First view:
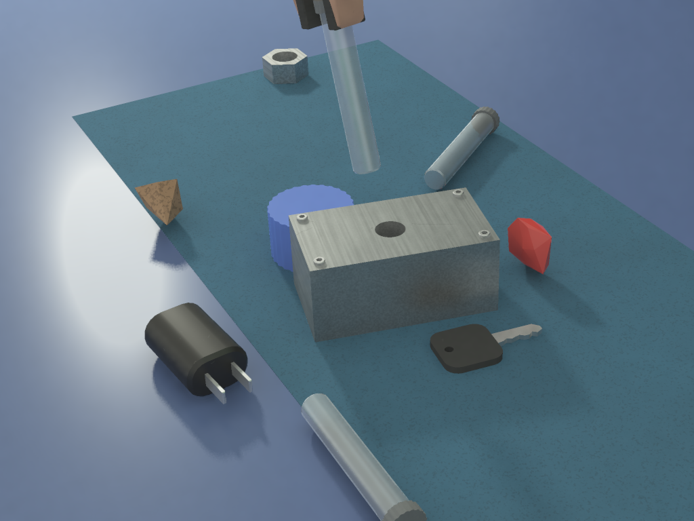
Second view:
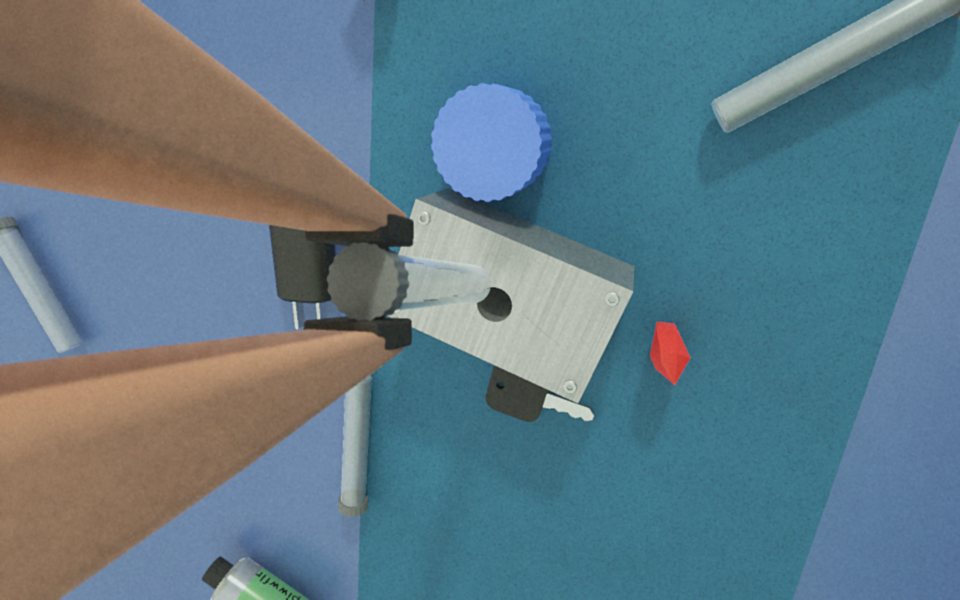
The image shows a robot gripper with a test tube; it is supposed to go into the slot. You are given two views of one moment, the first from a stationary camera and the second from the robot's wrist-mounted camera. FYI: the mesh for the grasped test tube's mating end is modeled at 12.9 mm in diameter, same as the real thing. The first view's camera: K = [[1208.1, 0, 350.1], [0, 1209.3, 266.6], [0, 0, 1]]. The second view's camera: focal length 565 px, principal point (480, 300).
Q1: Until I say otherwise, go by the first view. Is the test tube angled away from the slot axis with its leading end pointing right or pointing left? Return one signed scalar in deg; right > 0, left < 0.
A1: 9

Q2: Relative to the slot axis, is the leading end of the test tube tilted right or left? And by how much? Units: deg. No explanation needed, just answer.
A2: right, 9°

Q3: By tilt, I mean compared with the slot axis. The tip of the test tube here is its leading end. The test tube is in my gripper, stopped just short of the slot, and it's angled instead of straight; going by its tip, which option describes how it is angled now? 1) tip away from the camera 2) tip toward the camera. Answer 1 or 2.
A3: 2

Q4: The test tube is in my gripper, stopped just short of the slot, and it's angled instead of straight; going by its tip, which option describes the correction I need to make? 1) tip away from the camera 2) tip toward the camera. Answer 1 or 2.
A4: 1

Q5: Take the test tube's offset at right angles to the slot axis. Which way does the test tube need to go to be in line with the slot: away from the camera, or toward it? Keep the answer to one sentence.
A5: It needs to go toward the camera.

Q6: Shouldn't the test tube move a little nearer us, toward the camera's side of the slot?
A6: Yes

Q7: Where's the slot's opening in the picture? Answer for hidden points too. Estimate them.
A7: (390, 229)

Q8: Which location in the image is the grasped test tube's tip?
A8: (367, 169)

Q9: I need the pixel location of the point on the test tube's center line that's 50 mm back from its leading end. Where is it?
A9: (344, 62)

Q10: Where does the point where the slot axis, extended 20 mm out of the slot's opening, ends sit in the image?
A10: (389, 191)

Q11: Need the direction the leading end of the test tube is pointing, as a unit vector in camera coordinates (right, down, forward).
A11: [0.20, 0.92, 0.34]

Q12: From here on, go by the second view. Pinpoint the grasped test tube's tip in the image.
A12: (473, 284)

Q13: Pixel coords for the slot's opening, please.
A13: (494, 304)

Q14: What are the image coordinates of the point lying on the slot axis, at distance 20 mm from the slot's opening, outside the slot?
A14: (480, 321)

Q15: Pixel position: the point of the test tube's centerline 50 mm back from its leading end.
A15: (416, 282)

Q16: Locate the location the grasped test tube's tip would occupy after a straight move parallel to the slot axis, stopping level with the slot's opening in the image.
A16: (491, 266)

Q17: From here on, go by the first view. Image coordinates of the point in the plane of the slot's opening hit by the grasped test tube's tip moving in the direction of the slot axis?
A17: (369, 216)

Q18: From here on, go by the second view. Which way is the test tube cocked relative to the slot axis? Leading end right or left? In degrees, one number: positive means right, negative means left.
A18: 1
